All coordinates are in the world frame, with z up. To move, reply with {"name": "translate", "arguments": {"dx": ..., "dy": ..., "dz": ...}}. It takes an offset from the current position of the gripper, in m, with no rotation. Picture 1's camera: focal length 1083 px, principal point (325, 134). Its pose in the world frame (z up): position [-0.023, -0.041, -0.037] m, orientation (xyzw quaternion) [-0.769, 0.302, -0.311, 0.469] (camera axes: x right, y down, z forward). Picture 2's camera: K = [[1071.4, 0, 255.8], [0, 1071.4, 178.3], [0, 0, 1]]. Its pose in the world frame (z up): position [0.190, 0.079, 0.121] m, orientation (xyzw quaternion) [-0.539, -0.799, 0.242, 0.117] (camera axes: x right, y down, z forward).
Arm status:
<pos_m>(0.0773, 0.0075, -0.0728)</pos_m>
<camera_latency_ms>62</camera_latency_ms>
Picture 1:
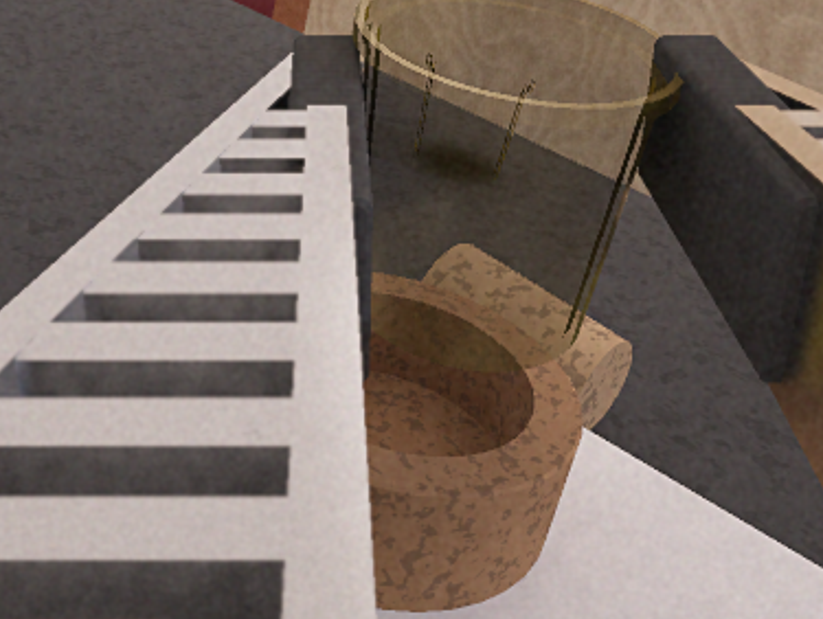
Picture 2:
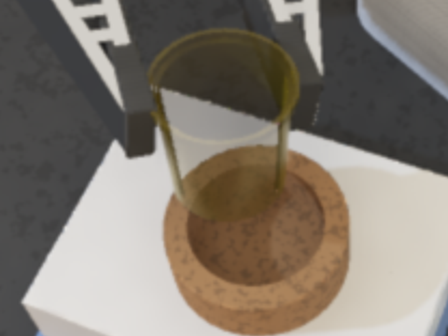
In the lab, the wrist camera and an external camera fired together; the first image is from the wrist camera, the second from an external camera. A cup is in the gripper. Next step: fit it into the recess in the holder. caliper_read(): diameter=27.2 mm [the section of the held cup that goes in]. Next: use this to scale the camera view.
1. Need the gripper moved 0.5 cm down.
{"name": "translate", "arguments": {"dx": 0.0000, "dy": 0.0000, "dz": -0.0050}}

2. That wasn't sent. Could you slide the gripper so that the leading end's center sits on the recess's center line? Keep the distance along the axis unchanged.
{"name": "translate", "arguments": {"dx": 0.0027, "dy": 0.0068, "dz": 0.0000}}
